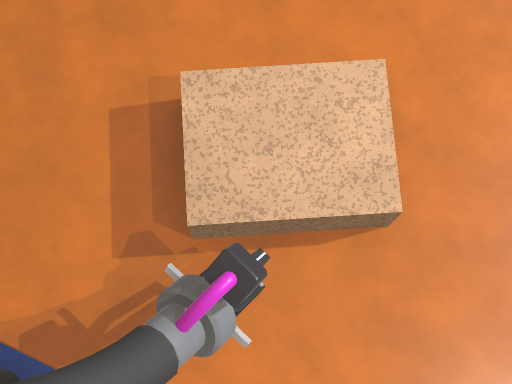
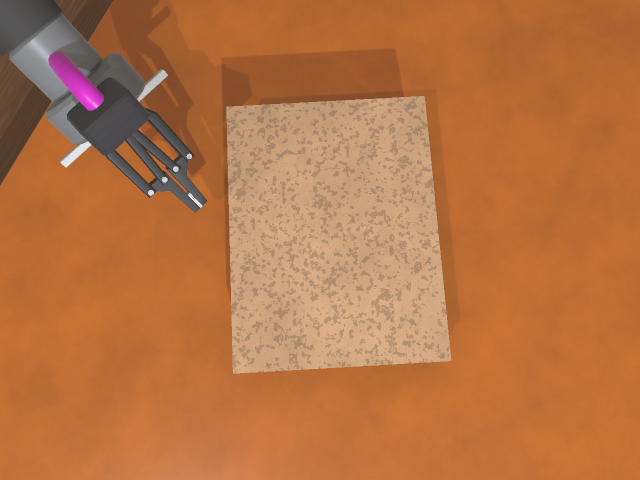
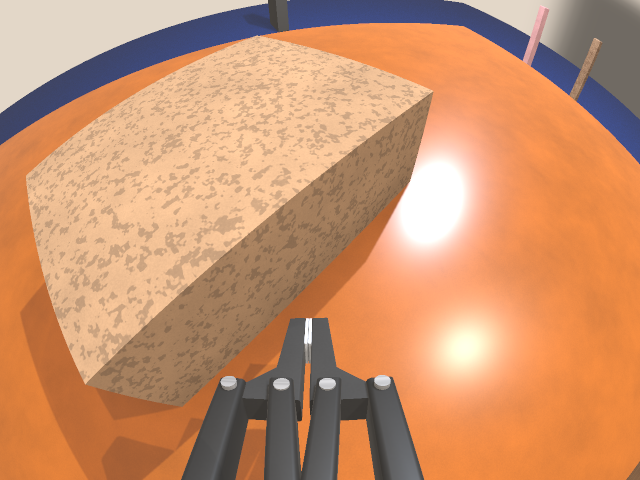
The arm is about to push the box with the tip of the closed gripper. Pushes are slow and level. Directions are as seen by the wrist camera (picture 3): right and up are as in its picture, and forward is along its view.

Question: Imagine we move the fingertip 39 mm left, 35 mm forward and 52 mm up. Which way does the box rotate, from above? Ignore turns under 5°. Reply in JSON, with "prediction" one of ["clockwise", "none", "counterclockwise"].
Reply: {"prediction": "none"}

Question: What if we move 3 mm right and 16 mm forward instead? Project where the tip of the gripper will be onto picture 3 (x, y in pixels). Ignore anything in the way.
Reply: (317, 318)

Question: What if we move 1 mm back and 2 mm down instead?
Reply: (309, 334)

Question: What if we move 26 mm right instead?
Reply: (376, 327)

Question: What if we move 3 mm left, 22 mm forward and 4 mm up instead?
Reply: (304, 307)

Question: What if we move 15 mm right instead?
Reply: (347, 329)

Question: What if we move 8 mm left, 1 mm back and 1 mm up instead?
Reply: (289, 326)

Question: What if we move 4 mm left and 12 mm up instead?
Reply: (298, 299)
